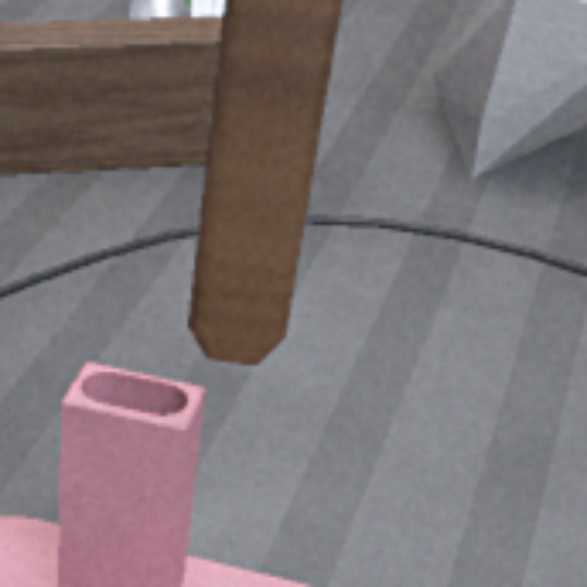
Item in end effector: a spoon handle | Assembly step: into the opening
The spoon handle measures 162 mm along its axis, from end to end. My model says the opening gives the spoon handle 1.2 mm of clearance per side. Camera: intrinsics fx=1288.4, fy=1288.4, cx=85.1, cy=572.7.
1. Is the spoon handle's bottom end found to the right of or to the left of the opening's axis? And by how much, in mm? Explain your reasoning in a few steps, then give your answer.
Leading end at (232, 356), opening at (134, 393)
Gap along the axis ≈ 9.5 mm
Pushed straight in, it lands at (225, 415)
Its miss has a component of 92.7 px to the right
Scale that way ≈ 7.3 px/mm
Offset = 92.7 / 7.3 = 12.7 mm
So: Right, 12.7 mm
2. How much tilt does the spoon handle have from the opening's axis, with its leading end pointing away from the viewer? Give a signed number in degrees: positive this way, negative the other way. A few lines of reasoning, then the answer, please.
If it were straight, the spoon handle would be seen about 57° from end-on
It's seen about 61° from end-on
Its upper end leans 61 - 57 = 4° away from the viewer, so its leading end points toward the viewer
So: -4
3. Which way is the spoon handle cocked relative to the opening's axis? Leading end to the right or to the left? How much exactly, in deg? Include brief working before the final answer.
Leading end at (232, 356)
30 mm back along its center line: (264, 130)
If it were straight, that would be at (260, 136)
The difference has a component of 3.8 px to the right
At about 8.7 px/mm, that's 3.8 / 8.7 = 0.4 mm
Its upper end leans asin(0.4 / 30) = 1° that way, so its leading end points to the left
So: Left, 1°
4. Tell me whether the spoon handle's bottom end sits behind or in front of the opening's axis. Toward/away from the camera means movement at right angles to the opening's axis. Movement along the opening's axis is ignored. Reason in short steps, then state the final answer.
Leading end at (232, 356), opening at (134, 393)
Gap along the axis ≈ 9.5 mm
Pushed straight in, it lands at (225, 415)
Its miss has a component of 14.7 px toward the viewer
Scale that way ≈ 4.26 px/mm
Offset = 14.7 / 4.26 = 3.5 mm
So: In front
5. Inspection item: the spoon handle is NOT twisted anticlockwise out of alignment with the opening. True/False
False
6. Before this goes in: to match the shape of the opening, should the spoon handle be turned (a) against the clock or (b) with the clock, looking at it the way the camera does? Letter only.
b
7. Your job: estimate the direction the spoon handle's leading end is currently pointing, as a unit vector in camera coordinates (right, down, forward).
[-0.05, 0.77, 0.64]
